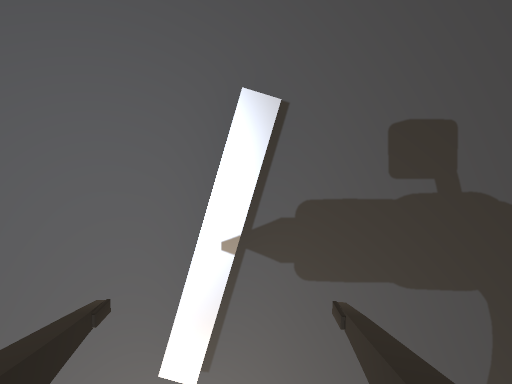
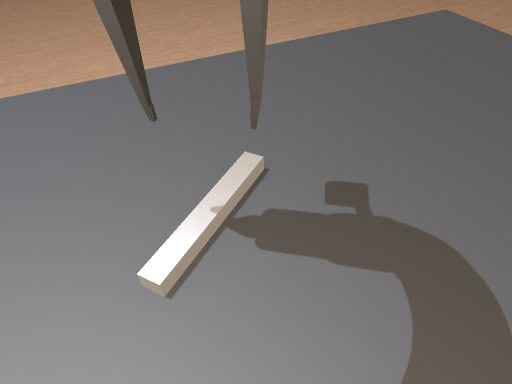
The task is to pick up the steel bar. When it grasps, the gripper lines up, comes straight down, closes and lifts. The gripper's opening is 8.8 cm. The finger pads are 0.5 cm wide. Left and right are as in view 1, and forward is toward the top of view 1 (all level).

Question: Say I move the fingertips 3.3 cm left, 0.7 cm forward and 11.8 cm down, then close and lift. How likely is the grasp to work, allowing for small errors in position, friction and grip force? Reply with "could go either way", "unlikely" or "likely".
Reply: likely

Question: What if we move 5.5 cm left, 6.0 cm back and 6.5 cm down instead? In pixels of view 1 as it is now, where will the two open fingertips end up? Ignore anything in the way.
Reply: (58, 364) and (212, 365)

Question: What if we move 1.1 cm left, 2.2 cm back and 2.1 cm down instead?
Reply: (105, 336) and (298, 337)
